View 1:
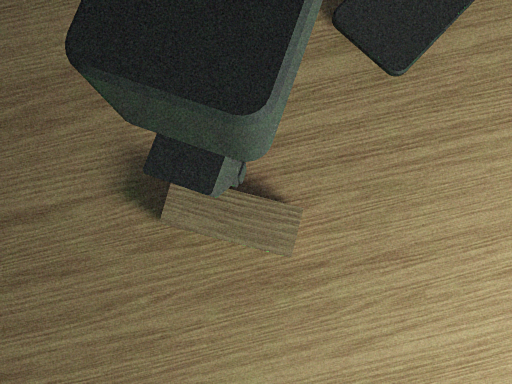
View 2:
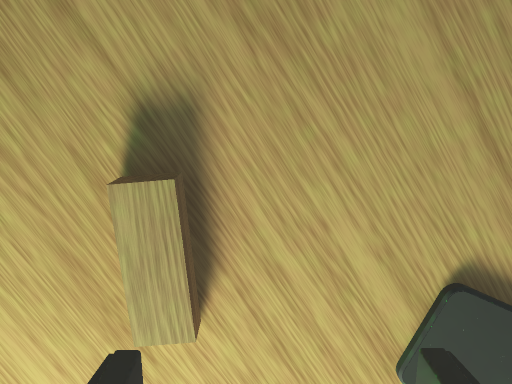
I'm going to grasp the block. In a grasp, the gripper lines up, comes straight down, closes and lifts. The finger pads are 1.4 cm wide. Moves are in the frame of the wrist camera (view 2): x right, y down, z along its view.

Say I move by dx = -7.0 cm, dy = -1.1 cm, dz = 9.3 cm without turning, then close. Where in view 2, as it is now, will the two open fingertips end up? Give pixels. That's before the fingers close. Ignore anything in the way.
[61, 274] and [217, 273]

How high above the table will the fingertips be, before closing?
1.1 cm

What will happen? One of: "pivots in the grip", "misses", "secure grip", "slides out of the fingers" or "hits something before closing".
secure grip

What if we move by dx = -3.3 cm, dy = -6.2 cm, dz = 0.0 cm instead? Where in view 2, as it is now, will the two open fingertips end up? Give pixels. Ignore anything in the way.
[34, 172] and [307, 171]

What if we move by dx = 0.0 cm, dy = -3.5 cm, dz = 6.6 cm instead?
[182, 236] and [360, 235]
